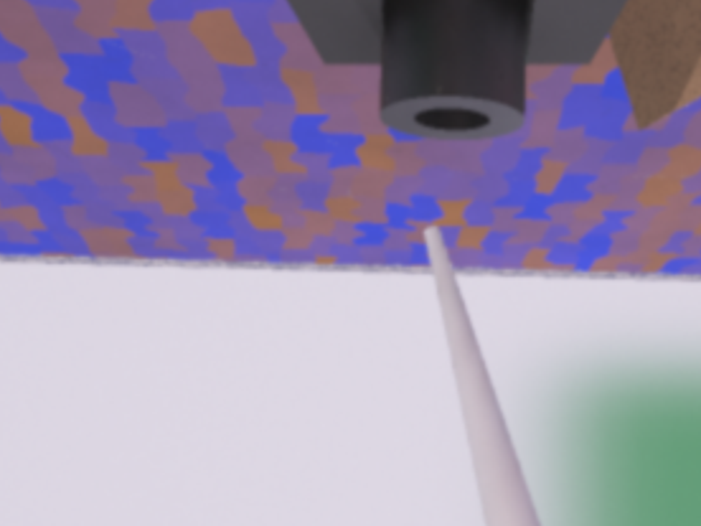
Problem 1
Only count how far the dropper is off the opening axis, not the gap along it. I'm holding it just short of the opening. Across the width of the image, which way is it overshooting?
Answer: To the left.
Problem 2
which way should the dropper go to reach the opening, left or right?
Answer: right
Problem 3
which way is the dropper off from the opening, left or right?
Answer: left
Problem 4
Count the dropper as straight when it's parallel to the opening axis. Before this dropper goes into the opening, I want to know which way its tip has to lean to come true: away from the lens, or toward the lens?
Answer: Toward the lens
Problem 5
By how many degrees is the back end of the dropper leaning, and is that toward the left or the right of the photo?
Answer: 16°, toward the right.
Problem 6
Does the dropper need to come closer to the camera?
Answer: No.
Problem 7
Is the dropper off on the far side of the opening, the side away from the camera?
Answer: No
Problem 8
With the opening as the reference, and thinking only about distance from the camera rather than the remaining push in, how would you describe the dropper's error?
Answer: Closer to the camera than the target
